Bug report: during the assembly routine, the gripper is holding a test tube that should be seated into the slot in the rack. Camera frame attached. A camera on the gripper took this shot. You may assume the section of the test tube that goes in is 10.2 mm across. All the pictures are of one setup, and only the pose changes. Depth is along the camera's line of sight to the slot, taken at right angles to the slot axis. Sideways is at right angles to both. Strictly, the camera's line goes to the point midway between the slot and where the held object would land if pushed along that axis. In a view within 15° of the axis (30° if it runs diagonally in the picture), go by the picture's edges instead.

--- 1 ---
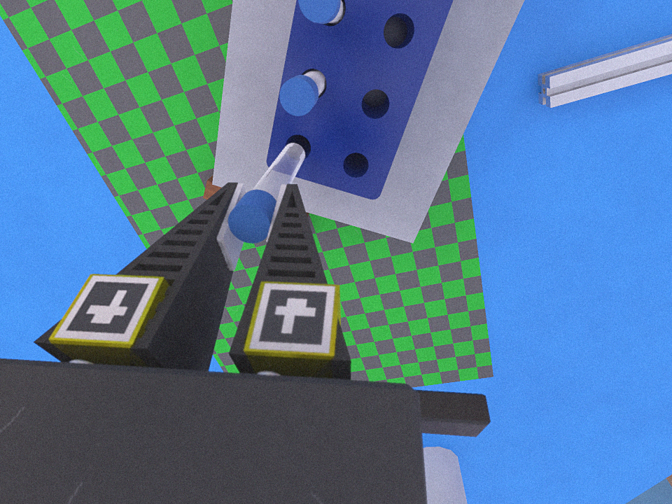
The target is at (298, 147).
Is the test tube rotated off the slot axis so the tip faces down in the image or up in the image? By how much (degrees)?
0 degrees
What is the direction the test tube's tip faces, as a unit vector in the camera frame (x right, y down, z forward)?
[0.08, -0.51, 0.86]

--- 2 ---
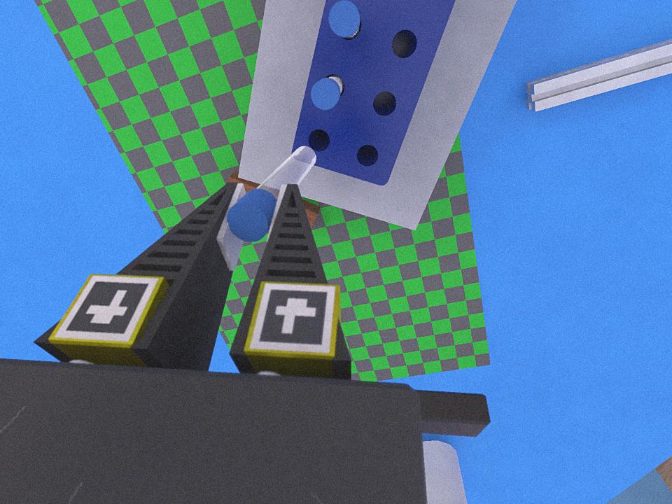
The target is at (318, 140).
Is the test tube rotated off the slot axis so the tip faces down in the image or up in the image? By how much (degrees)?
0 degrees
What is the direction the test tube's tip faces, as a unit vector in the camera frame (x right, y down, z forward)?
[0.15, -0.48, 0.86]

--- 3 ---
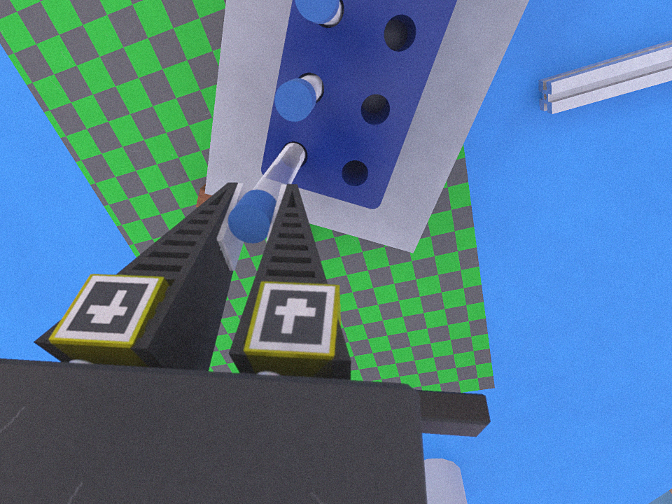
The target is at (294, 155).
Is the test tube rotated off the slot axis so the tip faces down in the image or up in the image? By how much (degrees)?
Up, 1 degree
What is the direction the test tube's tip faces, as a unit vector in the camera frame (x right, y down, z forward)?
[0.08, -0.51, 0.86]

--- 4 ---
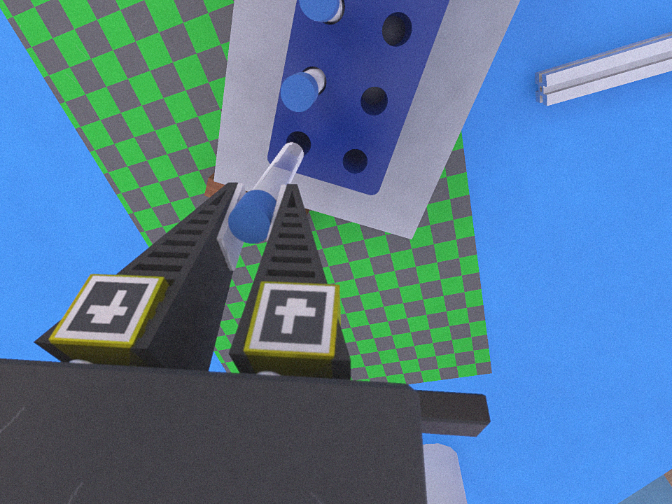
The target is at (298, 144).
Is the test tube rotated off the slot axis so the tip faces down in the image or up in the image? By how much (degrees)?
0 degrees
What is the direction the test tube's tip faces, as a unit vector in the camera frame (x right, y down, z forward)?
[0.07, -0.51, 0.86]

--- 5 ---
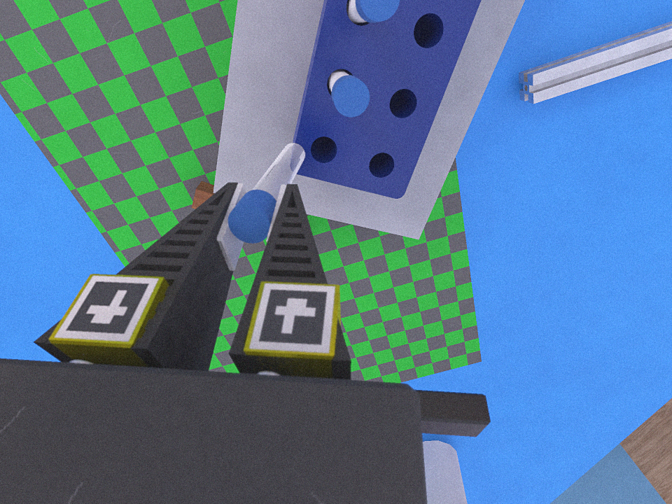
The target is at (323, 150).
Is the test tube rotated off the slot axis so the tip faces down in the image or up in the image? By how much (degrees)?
0 degrees
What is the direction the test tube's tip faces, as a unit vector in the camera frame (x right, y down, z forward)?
[0.08, -0.51, 0.86]

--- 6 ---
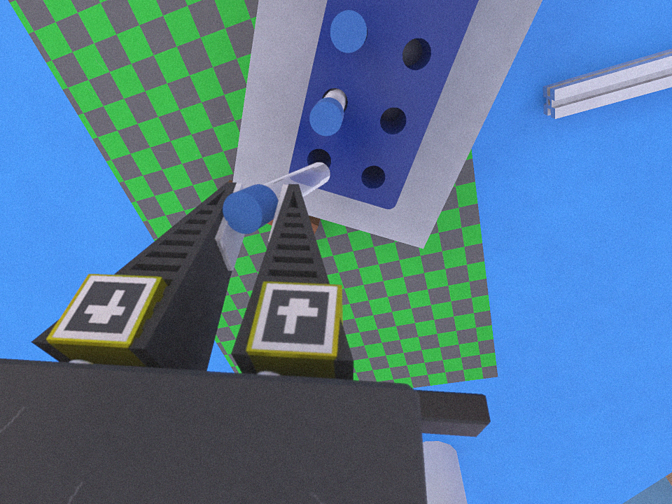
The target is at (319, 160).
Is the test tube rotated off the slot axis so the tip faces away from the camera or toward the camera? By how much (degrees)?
Away, 5 degrees
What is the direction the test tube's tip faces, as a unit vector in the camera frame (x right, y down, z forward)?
[0.26, -0.35, 0.90]

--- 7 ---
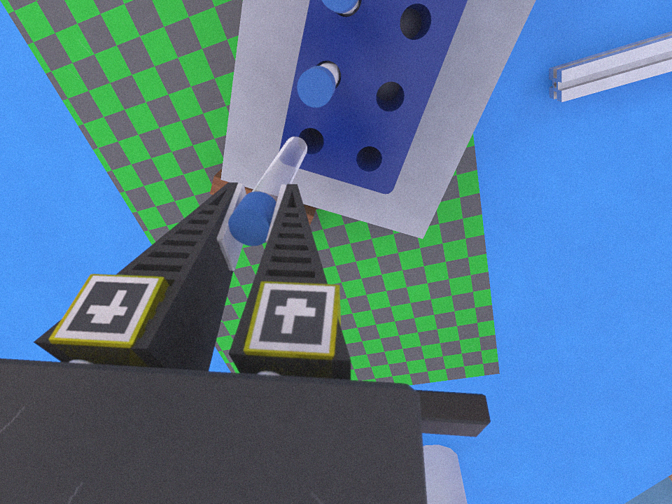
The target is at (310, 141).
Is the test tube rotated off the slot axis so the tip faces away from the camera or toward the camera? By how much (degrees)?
Toward, 3 degrees
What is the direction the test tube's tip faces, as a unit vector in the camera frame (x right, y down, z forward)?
[0.09, -0.55, 0.83]

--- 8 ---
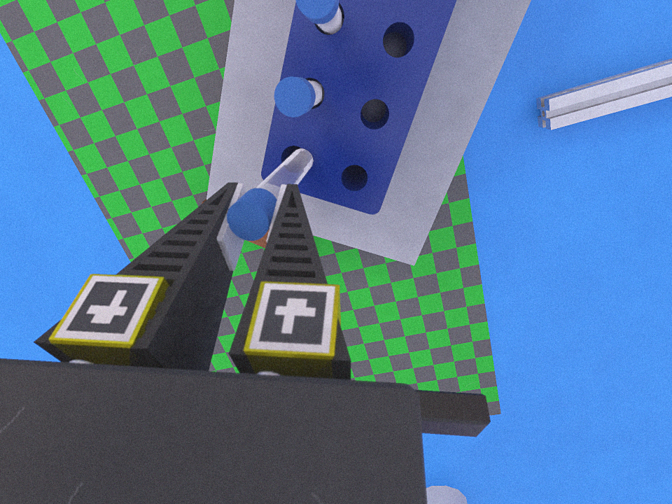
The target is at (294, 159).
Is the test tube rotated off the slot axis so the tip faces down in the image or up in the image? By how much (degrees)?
Up, 3 degrees
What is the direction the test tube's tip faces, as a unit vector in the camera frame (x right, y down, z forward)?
[0.13, -0.46, 0.88]
